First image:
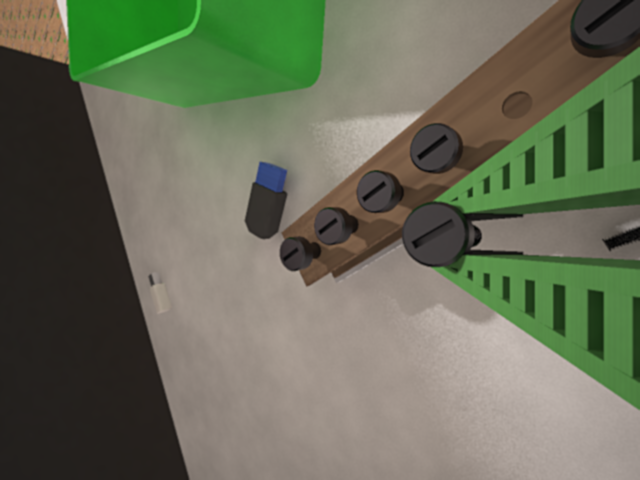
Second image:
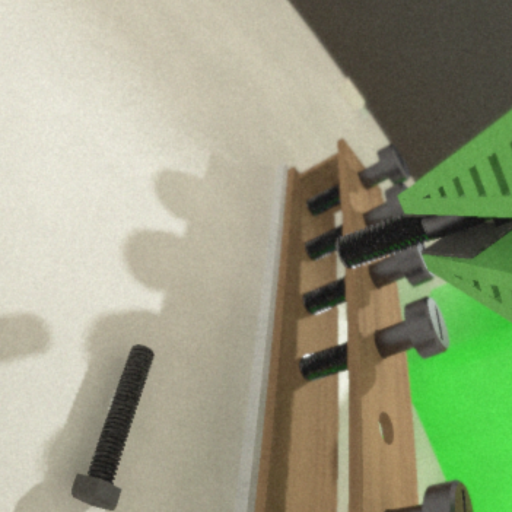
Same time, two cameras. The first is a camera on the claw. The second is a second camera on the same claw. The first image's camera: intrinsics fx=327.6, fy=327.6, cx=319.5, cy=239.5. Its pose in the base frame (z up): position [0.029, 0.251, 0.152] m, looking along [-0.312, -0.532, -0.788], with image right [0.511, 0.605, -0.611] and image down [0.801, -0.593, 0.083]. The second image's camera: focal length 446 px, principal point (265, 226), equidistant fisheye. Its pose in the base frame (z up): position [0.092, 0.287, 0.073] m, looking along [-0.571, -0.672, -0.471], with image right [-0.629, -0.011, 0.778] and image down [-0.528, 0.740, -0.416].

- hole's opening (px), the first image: (516, 105)
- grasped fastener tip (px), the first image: (469, 236)
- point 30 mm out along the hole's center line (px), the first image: (499, 74)
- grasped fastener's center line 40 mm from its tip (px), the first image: (433, 234)
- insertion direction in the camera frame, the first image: [0.61, -0.08, 0.79]
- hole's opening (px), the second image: (386, 428)
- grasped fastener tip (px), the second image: (343, 253)
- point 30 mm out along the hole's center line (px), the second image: (509, 390)
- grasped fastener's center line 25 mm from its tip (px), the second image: (446, 216)
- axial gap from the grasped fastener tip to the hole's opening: 6.0 mm
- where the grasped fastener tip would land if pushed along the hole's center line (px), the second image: (322, 263)
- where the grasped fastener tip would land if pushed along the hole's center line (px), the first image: (473, 234)
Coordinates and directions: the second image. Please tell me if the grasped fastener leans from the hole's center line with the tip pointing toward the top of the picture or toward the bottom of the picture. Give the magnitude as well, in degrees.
up, 5°
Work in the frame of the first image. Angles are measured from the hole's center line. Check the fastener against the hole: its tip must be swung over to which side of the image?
Right
